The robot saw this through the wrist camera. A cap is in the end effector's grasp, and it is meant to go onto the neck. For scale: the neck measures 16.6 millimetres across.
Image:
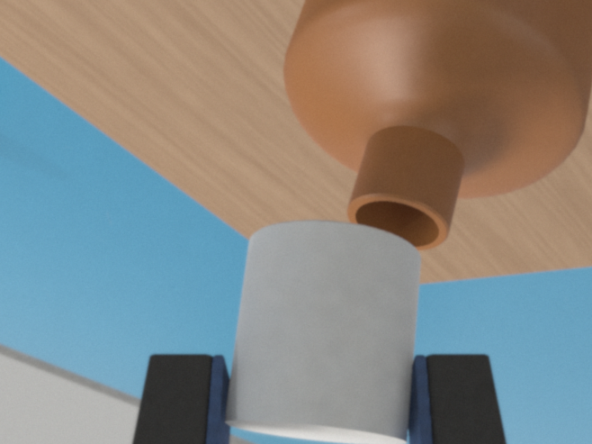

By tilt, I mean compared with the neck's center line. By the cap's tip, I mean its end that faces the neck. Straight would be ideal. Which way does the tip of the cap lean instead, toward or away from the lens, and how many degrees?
Toward the lens, 7°
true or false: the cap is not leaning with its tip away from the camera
true
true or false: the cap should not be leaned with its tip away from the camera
false
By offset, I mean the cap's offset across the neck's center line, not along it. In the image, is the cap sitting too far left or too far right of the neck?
Left
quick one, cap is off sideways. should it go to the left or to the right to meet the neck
to the right
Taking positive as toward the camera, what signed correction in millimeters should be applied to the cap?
-15.0 mm
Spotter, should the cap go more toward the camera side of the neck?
No
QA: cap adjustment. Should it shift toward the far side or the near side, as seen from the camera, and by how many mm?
Far side, 15.0 mm
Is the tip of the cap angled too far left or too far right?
Too far left
